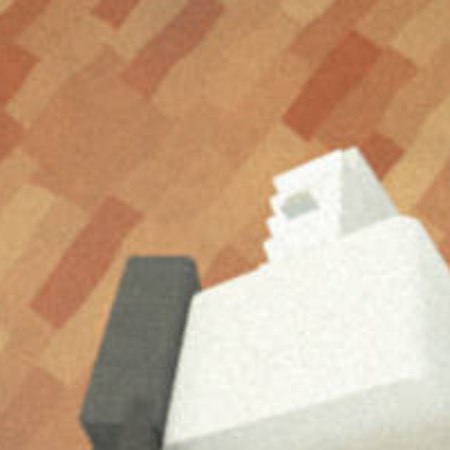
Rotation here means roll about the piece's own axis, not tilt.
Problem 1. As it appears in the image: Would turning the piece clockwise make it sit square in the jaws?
yes
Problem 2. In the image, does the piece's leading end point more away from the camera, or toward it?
away
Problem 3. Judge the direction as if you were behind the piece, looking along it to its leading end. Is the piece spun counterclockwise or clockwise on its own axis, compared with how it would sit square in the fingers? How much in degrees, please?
counterclockwise, 28°
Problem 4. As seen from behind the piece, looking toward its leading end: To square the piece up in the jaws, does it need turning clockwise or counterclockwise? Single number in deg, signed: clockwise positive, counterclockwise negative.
28
